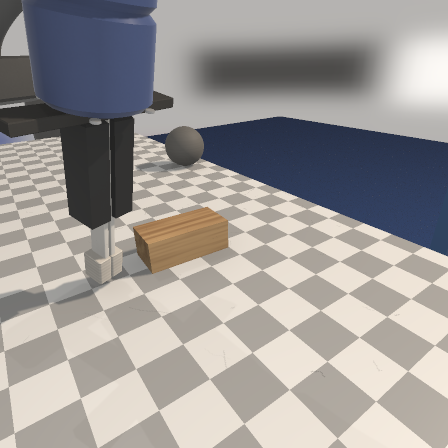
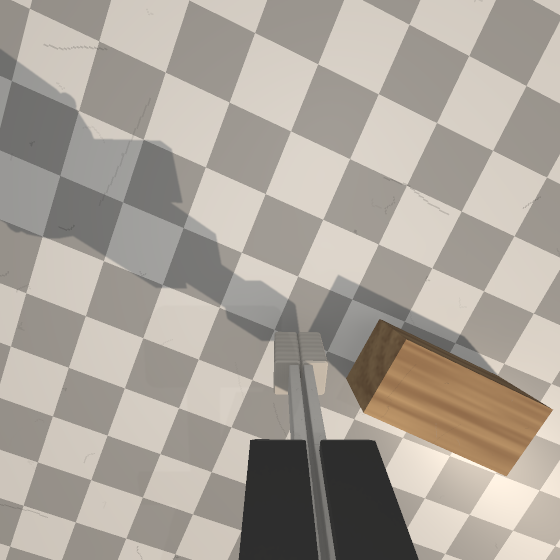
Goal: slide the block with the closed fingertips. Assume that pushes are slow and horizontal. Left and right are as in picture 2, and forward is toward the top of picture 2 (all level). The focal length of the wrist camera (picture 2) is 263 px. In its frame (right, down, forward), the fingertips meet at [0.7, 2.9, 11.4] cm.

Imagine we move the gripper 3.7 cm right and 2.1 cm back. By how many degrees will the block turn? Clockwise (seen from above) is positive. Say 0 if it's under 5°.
-18

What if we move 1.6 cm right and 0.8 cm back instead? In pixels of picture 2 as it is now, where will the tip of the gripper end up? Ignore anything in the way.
[333, 363]

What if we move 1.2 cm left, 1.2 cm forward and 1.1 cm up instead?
[267, 328]

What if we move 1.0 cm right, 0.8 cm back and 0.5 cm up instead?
[319, 370]

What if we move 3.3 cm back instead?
[295, 415]

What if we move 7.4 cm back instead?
[294, 494]
